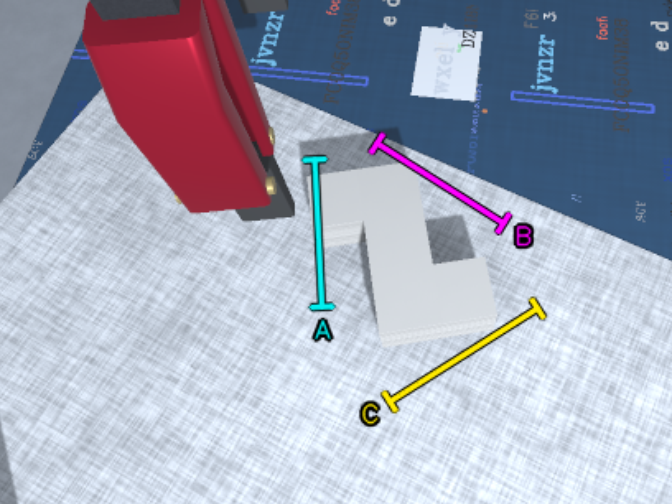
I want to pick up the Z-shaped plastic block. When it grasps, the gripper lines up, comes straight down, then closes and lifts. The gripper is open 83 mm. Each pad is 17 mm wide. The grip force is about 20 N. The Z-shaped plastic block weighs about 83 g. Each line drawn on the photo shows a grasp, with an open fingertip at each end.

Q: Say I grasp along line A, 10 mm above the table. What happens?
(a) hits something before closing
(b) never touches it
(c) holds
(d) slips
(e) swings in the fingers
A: c
